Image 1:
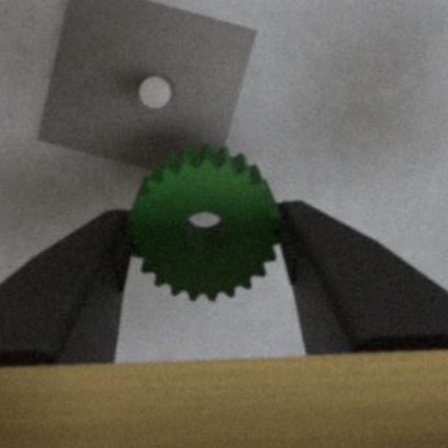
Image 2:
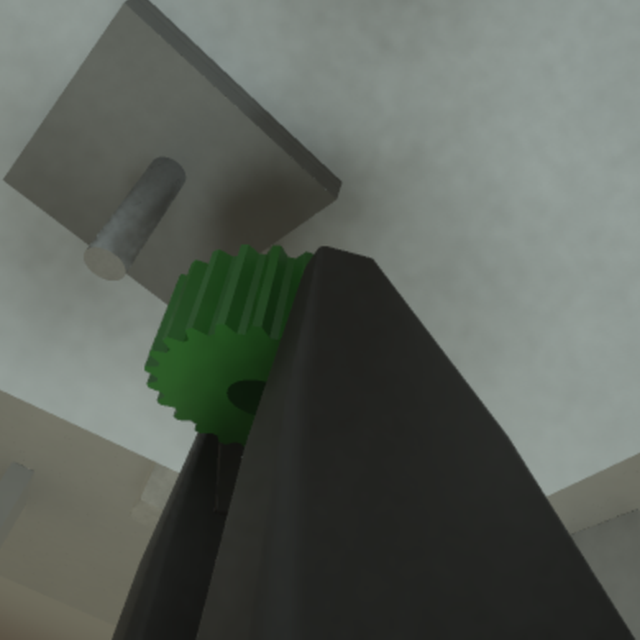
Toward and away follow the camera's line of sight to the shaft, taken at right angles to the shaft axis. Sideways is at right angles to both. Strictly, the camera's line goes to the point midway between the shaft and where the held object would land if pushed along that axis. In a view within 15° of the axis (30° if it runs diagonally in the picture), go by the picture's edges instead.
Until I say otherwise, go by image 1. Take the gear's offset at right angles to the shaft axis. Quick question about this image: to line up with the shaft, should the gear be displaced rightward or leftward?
It should be displaced leftward.
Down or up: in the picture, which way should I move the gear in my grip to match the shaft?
up
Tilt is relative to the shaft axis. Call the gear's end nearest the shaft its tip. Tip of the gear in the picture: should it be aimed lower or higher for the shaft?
lower
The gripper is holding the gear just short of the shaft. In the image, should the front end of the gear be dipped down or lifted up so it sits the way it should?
down
